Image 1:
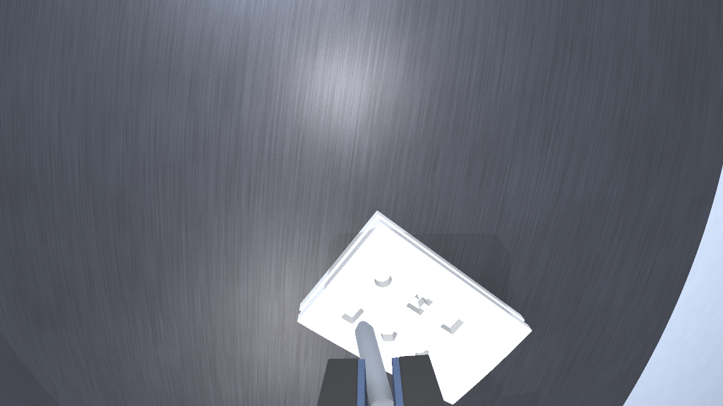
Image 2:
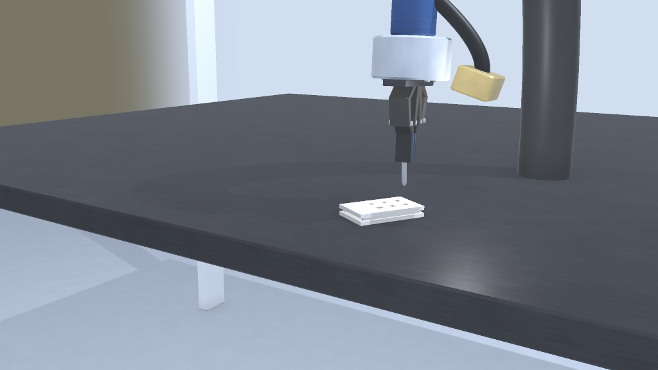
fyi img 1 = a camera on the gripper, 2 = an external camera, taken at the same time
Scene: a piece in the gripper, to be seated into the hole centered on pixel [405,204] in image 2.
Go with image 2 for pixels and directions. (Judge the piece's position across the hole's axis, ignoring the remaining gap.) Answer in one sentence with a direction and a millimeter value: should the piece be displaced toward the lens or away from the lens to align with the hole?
It should be displaced 8 mm toward the lens.

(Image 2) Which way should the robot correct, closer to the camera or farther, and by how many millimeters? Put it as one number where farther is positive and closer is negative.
-8 mm

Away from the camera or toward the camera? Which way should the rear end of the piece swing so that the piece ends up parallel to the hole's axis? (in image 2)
Away

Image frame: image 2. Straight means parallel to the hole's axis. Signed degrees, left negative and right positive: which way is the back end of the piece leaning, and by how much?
-2°

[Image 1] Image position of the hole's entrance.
x=383, y=280

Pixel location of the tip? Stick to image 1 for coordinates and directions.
x=362, y=324

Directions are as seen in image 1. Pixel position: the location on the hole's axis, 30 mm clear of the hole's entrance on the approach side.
x=395, y=340

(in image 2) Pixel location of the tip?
x=404, y=185

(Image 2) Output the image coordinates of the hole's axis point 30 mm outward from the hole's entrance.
x=406, y=174

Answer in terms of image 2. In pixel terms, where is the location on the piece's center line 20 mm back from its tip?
x=404, y=165

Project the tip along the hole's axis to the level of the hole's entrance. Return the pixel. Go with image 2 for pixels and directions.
x=403, y=202

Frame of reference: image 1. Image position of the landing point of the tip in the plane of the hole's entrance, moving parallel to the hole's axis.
x=359, y=292

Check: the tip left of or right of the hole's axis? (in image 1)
Left
